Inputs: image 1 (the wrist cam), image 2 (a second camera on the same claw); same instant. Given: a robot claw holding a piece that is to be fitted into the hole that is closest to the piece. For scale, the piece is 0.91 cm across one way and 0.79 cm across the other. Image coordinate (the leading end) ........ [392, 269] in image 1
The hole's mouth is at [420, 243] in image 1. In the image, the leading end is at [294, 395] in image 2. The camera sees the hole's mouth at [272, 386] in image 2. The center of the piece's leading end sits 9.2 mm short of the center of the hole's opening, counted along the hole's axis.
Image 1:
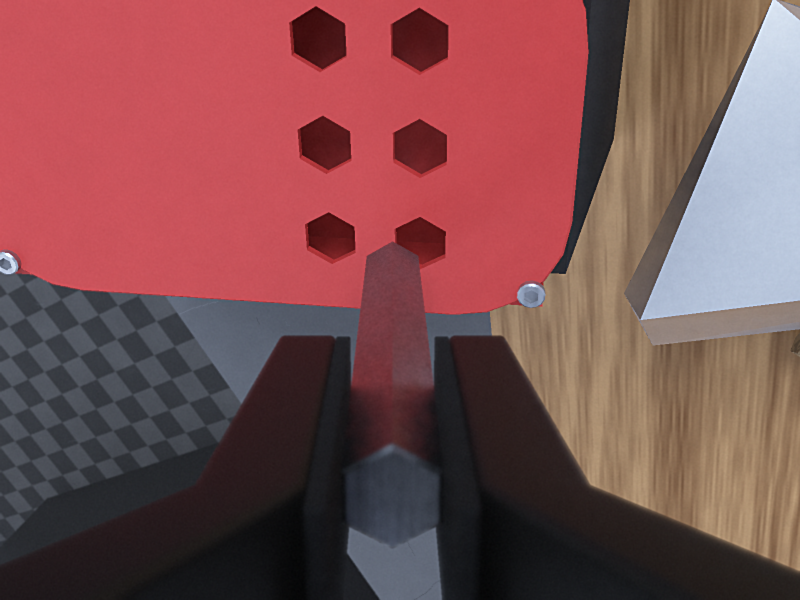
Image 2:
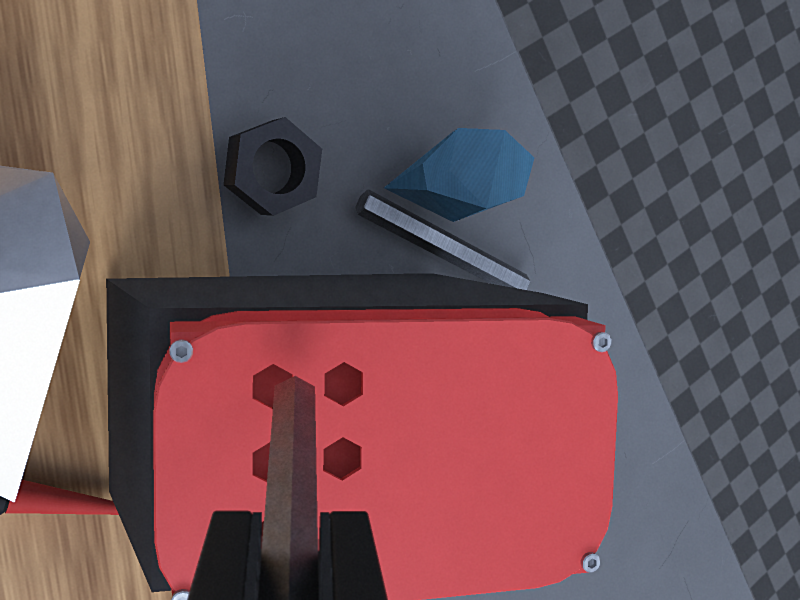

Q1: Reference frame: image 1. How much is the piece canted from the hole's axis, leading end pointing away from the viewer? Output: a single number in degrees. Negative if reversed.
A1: 16
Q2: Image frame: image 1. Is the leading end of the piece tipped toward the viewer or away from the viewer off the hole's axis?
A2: Away
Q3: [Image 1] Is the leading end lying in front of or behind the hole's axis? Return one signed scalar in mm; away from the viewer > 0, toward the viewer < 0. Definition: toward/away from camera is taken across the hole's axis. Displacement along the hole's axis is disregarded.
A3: 0.9
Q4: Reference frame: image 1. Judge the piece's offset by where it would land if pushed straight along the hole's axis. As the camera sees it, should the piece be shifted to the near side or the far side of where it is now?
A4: the near side
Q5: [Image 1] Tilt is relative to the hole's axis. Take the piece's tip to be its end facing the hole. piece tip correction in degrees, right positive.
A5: 5
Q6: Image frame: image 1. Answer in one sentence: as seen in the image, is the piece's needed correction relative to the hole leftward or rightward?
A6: Its needed correction is rightward.
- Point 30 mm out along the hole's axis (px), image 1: [391, 345]
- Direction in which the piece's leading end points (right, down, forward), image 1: [0.00, -0.29, 0.96]
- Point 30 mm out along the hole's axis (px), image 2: [294, 422]
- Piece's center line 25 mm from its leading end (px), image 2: [292, 462]
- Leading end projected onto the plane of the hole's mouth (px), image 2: [288, 385]
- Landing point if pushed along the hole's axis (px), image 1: [401, 242]
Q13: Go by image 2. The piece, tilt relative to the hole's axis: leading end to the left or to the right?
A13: Right
